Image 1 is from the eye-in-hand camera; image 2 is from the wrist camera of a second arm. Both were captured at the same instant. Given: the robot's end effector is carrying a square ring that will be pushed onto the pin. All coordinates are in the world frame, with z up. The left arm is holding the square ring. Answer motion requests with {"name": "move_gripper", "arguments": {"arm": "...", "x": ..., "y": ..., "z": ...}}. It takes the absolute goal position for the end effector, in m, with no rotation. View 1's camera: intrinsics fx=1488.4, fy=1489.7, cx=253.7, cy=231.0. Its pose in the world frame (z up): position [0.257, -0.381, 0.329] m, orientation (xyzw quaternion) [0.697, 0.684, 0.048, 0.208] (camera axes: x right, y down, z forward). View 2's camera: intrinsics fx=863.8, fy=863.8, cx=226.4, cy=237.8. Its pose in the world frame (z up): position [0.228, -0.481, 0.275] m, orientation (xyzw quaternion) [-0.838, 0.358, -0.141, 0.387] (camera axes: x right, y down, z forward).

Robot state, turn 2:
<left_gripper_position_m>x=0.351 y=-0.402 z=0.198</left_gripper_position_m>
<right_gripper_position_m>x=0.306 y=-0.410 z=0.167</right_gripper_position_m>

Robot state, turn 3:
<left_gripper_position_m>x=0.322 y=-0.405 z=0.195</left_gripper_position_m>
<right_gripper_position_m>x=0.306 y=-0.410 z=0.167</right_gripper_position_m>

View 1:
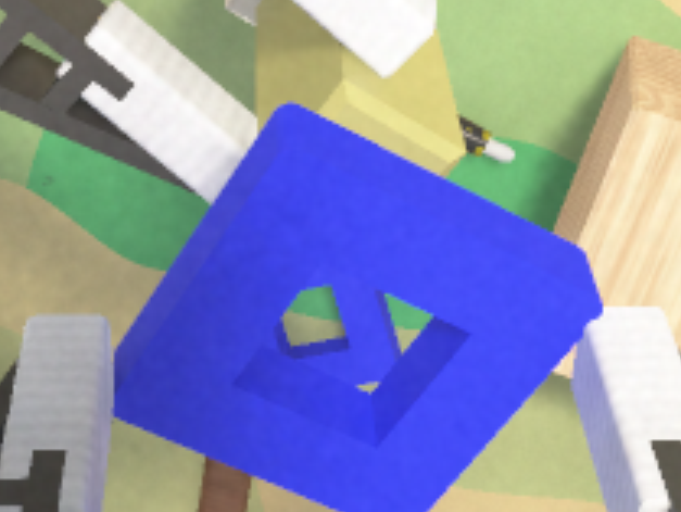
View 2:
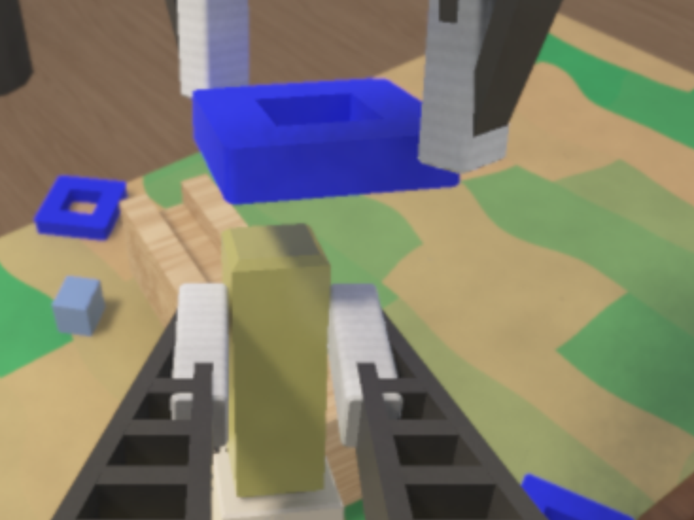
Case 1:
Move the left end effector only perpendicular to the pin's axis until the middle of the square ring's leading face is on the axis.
{"name": "move_gripper", "arguments": {"arm": "left", "x": 0.315, "y": -0.402, "z": 0.196}}

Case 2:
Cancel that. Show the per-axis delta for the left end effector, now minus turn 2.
x=-0.029 y=-0.003 z=-0.003
